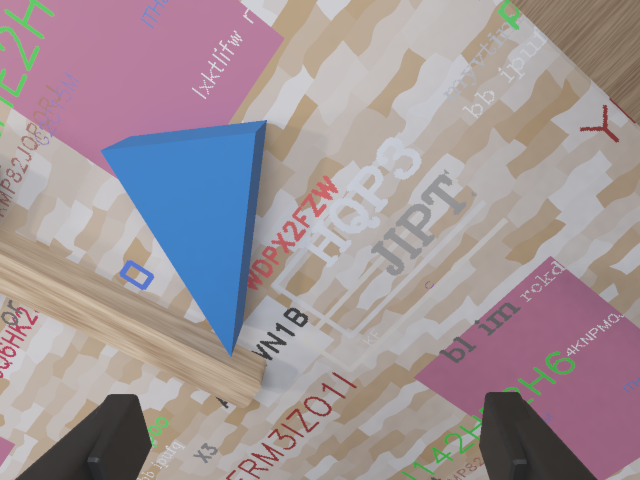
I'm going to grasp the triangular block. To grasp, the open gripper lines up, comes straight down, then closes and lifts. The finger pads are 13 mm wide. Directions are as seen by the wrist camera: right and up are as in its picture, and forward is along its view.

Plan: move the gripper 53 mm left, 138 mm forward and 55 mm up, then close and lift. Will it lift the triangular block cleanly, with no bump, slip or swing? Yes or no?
Yes
